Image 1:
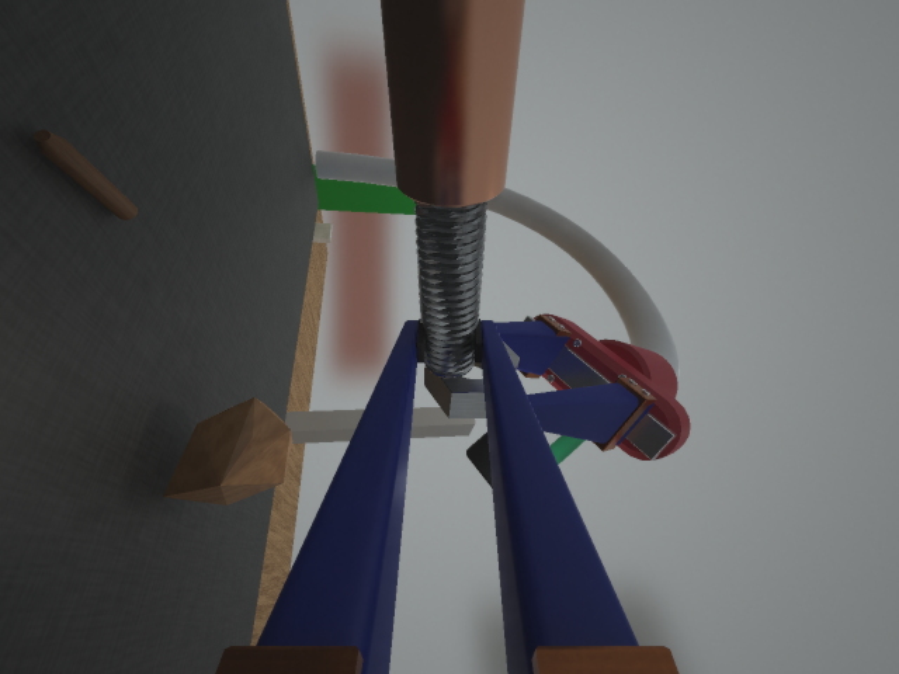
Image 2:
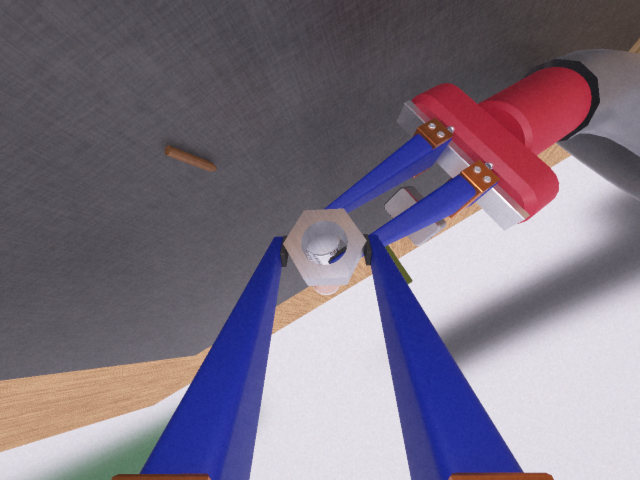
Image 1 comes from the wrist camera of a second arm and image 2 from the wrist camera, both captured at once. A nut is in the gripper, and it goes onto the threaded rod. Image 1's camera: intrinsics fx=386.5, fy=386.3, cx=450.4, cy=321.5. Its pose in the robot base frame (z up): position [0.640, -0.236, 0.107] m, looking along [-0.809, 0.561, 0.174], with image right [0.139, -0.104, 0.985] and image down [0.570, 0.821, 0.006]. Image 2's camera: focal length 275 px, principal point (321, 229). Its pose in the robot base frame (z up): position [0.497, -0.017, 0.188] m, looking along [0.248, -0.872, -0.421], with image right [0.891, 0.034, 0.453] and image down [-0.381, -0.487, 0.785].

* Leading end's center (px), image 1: (473, 357)
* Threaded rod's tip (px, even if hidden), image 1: (449, 359)
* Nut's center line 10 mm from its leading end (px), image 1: (470, 374)
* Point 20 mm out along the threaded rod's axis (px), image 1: (449, 391)
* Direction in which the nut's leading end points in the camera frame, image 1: [0.07, -0.72, -0.69]
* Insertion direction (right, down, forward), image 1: [0.01, -0.73, -0.68]
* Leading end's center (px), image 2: (326, 253)
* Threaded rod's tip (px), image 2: (320, 237)
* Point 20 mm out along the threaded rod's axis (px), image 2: (319, 223)
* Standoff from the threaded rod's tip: 0.002 m
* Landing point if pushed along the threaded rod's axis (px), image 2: (326, 254)
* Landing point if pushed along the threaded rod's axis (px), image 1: (473, 354)
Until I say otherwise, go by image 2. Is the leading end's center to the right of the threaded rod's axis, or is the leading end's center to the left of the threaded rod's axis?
Right
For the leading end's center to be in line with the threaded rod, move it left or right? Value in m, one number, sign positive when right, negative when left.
-0.002
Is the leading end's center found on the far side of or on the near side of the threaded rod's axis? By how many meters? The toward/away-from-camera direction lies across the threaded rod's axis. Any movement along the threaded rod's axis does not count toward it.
Near side, 0.009 m
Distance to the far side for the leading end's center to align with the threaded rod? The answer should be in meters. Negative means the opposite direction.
0.009
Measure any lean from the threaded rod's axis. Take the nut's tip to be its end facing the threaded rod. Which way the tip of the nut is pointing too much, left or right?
It points too much to the right.
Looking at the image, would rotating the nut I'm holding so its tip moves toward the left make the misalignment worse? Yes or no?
No
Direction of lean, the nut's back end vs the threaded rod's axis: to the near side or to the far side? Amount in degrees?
Far side, 2.5 deg
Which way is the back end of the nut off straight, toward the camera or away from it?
Away from the camera, by 2.5°.
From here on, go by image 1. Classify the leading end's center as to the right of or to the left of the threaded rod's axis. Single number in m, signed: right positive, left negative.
0.009
